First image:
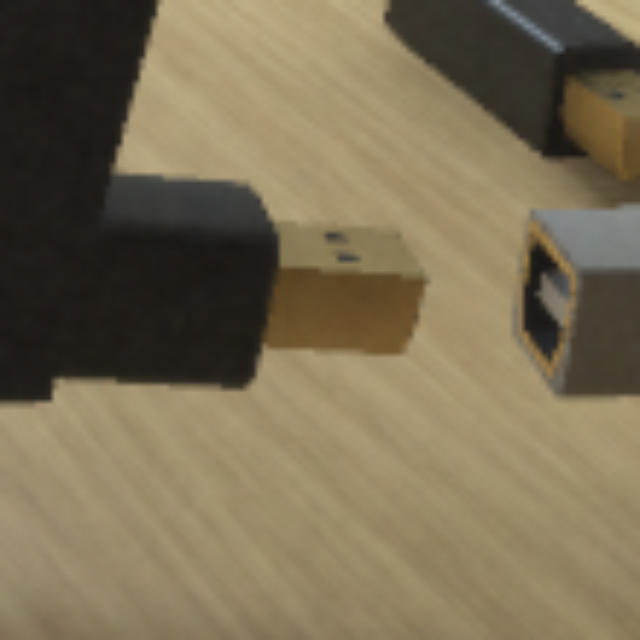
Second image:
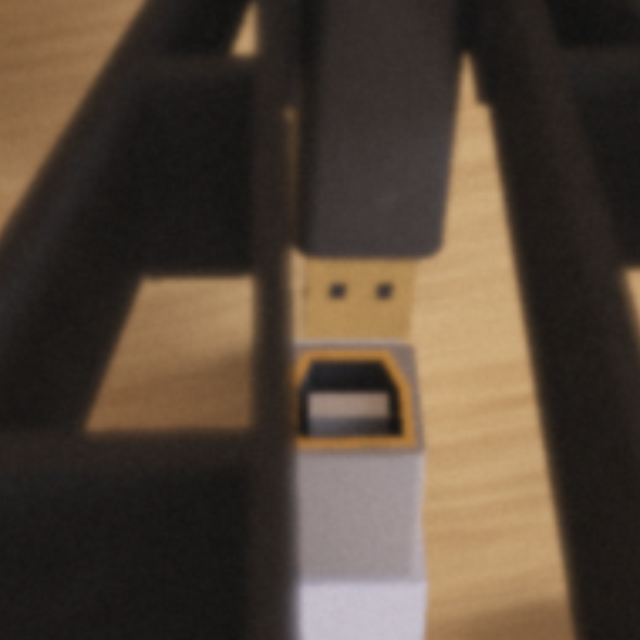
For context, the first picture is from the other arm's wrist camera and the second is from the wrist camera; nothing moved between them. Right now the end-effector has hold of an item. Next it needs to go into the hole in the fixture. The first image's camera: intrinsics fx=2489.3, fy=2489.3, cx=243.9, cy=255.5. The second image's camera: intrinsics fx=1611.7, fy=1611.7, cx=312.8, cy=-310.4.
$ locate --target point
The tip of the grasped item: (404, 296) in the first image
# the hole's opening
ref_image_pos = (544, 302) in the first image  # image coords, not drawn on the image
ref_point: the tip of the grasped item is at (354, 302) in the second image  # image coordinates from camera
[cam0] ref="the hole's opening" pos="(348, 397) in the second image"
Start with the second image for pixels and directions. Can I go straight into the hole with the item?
No. Tilt the item's tail end 4 deg farther from the camera, pivoting on its tip. Shift the item 0.7 mm farther from the camera. Then slide it straight in.
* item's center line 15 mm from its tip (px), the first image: (213, 283)
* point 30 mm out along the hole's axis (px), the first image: (165, 309)
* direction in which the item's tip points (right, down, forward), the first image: [0.96, 0.07, 0.27]
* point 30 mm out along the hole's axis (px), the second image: (359, 110)
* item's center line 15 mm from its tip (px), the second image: (365, 165)
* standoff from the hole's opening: 11.4 mm
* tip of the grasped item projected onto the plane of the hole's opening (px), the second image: (350, 404)
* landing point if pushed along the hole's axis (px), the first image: (545, 293)
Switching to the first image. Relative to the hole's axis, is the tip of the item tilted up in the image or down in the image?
down
